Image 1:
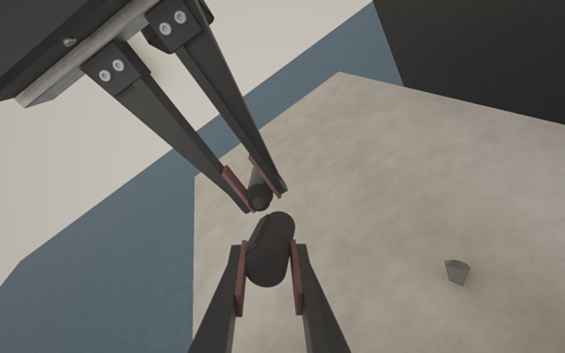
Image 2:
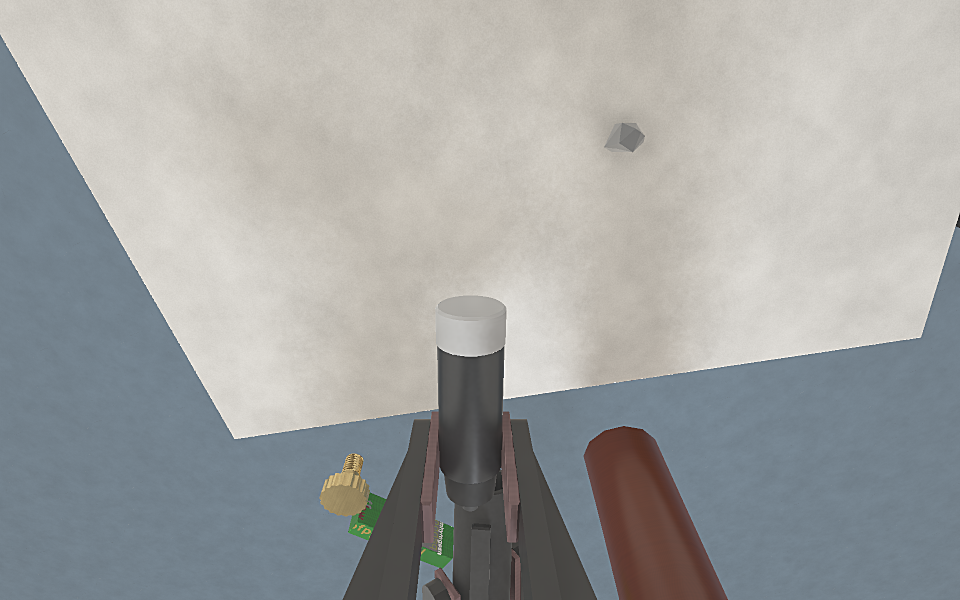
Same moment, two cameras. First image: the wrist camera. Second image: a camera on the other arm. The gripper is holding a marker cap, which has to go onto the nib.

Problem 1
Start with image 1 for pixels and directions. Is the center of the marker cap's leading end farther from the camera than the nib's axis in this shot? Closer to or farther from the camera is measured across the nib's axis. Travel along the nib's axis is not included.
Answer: yes

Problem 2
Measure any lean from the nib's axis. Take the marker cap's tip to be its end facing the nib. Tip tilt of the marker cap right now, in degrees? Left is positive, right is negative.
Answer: -8°

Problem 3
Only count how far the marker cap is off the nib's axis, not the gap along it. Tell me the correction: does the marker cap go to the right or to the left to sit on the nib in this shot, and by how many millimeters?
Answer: To the left, 11.7 millimeters

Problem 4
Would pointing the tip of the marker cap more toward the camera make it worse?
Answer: No

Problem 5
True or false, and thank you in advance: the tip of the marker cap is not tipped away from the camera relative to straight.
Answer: False
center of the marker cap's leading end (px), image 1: (279, 226)
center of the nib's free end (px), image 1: (258, 206)
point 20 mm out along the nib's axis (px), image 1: (255, 227)
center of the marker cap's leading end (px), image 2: (484, 479)
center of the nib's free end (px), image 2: (470, 505)
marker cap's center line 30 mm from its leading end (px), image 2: (481, 577)
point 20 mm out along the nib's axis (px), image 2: (470, 566)
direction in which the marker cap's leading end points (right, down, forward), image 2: [0.03, -0.99, -0.10]
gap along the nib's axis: 3.5 mm
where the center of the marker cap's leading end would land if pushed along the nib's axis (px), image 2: (484, 469)
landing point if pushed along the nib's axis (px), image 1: (279, 222)
